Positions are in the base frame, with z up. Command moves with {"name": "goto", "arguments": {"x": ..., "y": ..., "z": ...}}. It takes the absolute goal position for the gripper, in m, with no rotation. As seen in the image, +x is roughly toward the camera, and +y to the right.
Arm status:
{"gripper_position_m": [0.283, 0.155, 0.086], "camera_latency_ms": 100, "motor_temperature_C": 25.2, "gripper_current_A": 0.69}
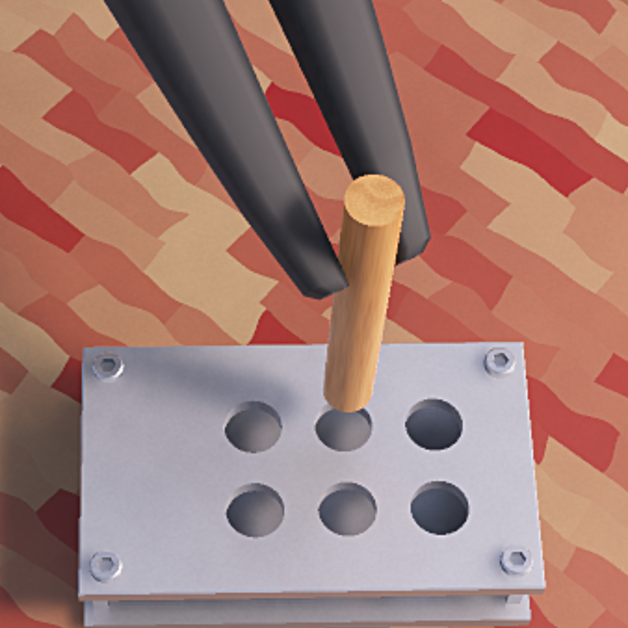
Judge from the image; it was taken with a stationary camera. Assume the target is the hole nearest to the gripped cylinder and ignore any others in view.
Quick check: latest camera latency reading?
100 ms
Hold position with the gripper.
{"name": "goto", "arguments": {"x": 0.283, "y": 0.155, "z": 0.086}}
